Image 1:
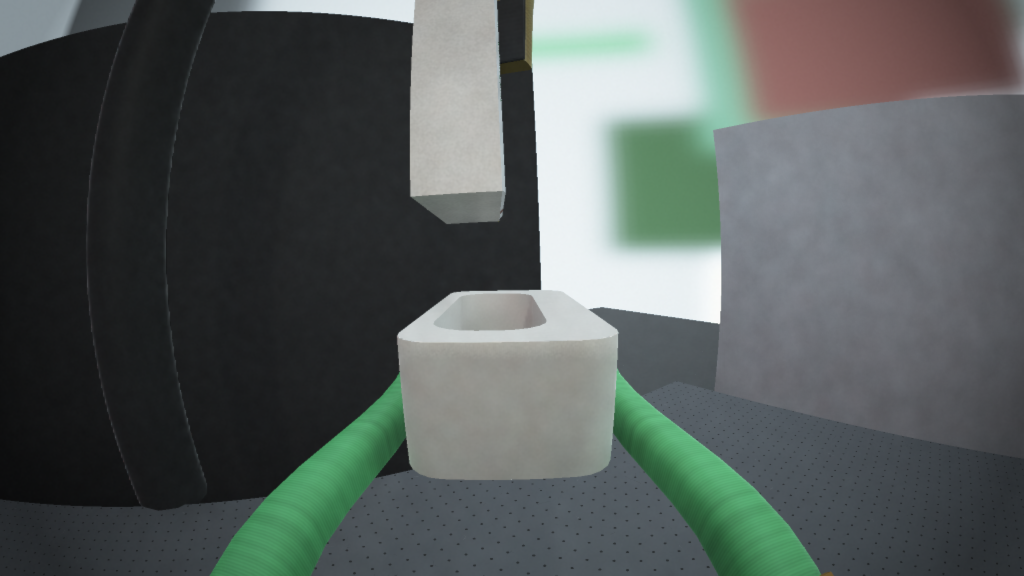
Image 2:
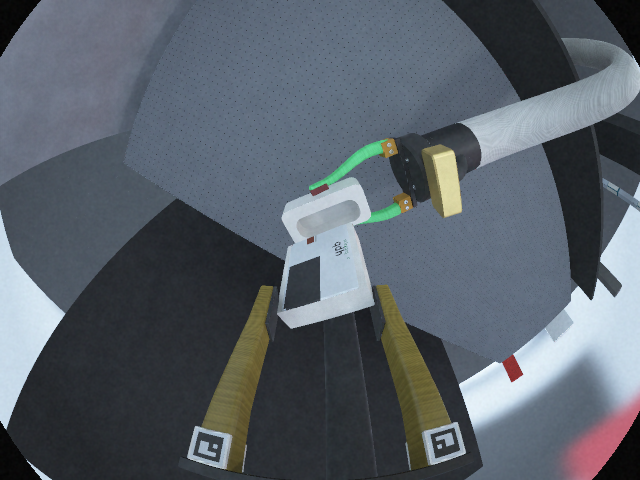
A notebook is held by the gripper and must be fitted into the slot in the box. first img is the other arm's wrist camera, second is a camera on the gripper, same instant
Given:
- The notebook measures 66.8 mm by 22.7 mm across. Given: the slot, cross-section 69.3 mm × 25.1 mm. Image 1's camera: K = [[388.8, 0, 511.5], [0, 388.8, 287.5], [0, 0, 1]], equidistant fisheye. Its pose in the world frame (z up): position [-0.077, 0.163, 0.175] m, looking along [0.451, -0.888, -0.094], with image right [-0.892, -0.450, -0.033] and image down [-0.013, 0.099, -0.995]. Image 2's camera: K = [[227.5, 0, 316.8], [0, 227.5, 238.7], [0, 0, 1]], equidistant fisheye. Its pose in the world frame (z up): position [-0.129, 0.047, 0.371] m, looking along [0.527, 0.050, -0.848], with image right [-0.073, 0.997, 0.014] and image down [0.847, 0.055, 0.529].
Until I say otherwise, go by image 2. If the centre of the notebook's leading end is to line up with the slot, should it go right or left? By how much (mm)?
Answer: right, 7 mm
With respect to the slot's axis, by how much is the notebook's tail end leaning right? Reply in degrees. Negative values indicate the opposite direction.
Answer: -1
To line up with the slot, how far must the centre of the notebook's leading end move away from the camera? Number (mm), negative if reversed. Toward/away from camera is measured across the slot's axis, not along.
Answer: -11
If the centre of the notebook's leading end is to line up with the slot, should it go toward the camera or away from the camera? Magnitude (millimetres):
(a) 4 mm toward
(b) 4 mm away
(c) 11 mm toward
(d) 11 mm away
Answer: c
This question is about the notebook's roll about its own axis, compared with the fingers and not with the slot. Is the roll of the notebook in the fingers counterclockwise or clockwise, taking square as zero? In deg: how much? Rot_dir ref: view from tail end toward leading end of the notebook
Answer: counterclockwise, 24 degrees
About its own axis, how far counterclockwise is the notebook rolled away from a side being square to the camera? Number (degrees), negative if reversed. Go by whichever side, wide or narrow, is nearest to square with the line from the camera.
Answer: 23
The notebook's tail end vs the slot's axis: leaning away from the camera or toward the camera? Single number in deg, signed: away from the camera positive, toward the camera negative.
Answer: 2
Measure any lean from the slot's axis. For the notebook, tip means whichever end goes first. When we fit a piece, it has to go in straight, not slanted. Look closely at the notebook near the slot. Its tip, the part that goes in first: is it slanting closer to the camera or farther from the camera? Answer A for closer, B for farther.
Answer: A
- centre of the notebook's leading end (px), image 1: [466, 212]
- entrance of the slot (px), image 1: [493, 306]
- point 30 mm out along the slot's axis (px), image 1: [491, 199]
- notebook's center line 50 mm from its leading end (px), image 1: [463, 67]
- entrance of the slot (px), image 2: [328, 219]
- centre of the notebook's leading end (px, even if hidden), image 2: [322, 243]
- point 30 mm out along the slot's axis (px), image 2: [329, 233]
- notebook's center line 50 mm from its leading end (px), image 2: [323, 278]
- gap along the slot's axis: 28 mm
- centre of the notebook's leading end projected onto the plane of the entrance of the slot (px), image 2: [322, 229]
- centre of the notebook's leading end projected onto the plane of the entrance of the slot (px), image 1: [468, 302]
